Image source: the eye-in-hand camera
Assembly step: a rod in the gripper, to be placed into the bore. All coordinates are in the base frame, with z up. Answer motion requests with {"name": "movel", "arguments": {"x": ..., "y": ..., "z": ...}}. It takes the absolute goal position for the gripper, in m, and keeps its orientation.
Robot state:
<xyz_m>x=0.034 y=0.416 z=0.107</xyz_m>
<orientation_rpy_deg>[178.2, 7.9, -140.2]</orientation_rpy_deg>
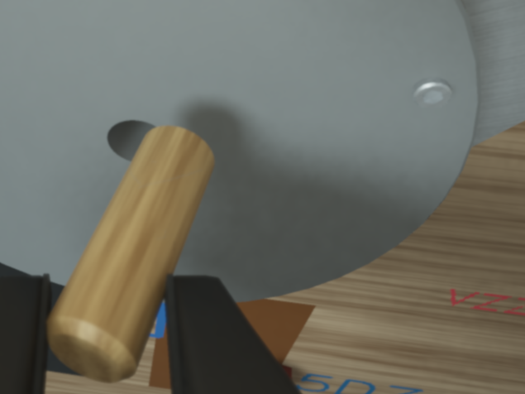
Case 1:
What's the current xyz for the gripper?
x=0.034 y=0.416 z=0.107
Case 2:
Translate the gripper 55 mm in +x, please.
{"name": "movel", "arguments": {"x": 0.089, "y": 0.416, "z": 0.107}}
